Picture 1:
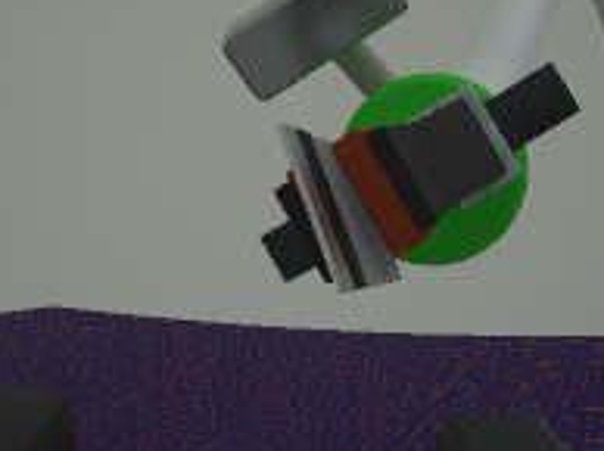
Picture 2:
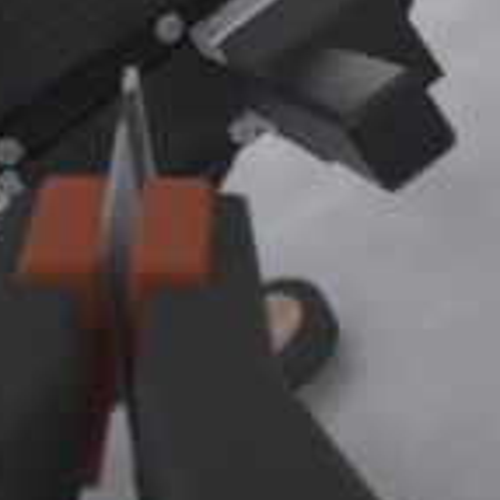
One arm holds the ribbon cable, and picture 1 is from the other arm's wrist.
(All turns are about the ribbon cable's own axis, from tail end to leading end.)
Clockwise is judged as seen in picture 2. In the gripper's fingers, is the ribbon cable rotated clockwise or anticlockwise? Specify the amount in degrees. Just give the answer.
Anticlockwise, 7 degrees
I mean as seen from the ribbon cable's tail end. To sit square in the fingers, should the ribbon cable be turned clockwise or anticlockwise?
Clockwise
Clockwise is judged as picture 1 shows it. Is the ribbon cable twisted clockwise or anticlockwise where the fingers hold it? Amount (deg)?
Clockwise, 7 degrees
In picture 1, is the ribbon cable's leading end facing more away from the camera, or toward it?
Toward
